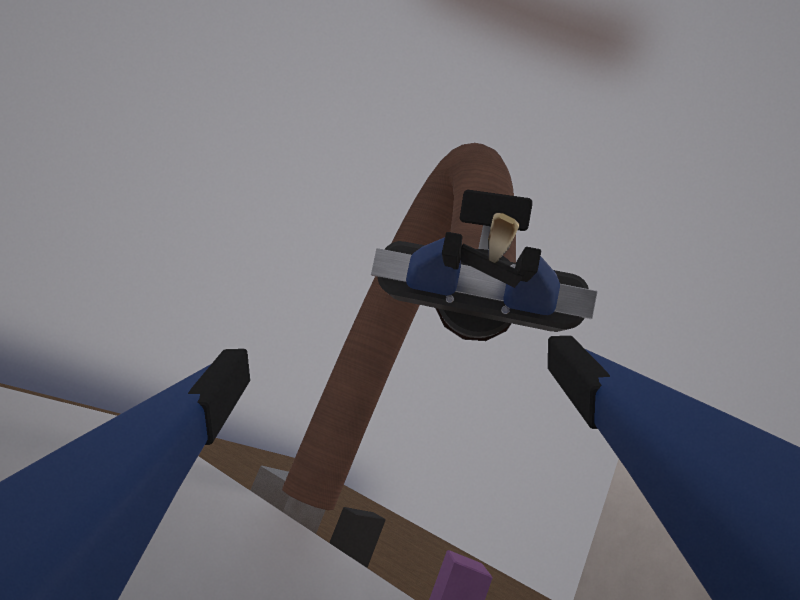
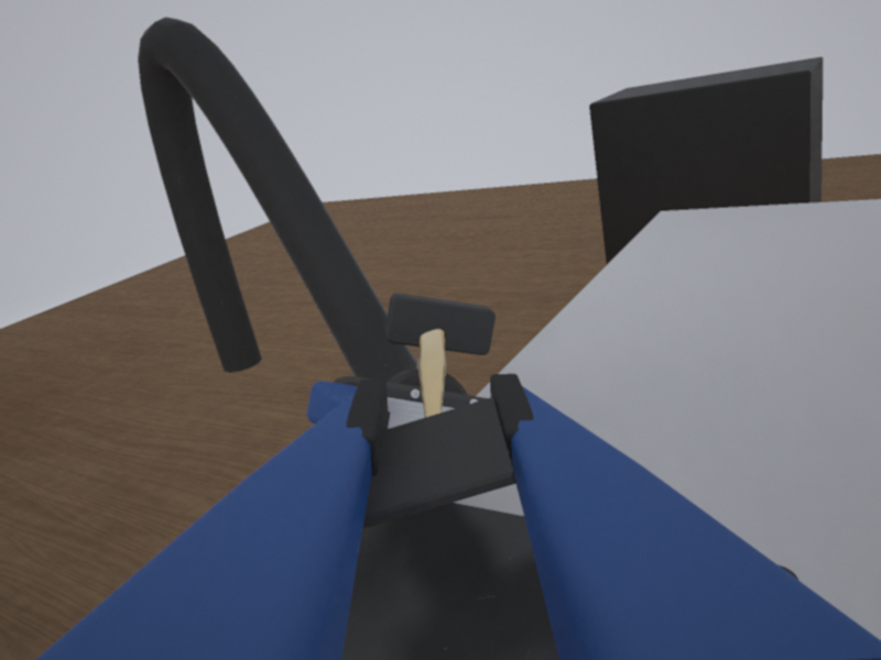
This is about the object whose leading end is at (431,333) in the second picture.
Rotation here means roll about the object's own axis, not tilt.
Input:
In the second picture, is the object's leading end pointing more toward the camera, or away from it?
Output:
away
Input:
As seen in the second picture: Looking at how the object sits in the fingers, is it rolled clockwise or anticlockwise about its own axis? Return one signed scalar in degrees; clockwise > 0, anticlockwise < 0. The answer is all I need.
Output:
-16
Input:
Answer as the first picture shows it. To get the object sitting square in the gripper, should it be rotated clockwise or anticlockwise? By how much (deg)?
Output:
anticlockwise, 16 degrees
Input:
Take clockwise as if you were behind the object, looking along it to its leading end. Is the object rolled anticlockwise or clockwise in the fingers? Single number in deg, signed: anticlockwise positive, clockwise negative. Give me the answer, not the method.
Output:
+16
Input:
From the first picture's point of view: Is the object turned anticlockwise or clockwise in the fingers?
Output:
clockwise
